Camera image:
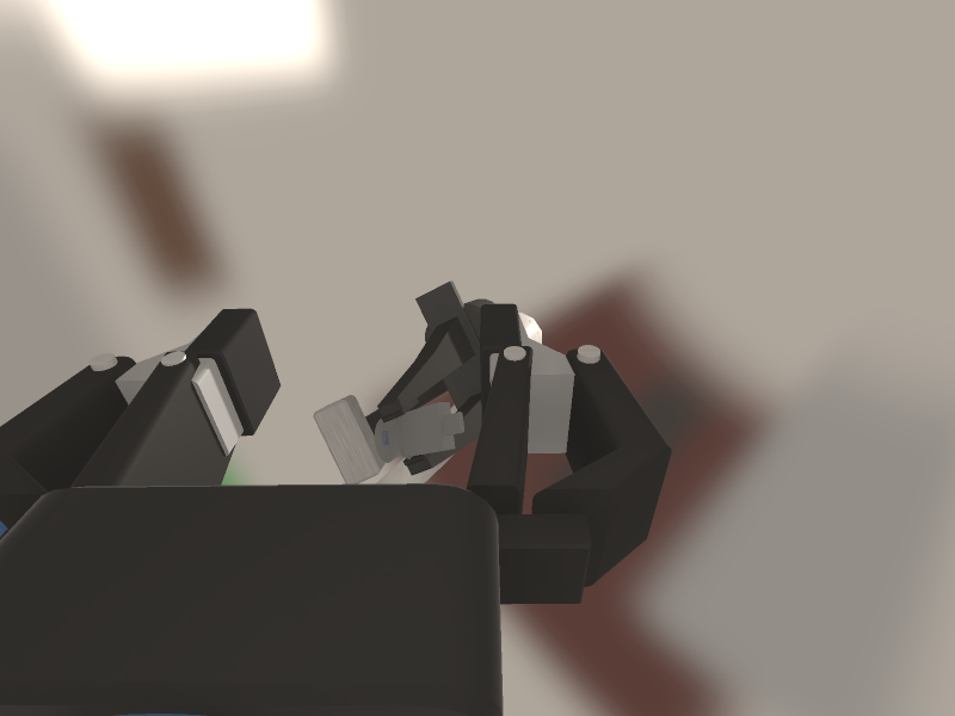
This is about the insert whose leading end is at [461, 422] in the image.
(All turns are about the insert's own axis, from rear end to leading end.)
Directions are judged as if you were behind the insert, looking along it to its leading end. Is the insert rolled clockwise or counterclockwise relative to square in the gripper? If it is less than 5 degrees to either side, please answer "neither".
counterclockwise
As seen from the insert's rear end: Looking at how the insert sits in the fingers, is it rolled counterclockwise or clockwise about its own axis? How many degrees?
counterclockwise, 24 degrees
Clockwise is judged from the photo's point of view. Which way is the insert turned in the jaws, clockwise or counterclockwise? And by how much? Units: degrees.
clockwise, 24 degrees
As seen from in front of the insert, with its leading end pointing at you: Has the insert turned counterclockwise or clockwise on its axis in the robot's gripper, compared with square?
clockwise
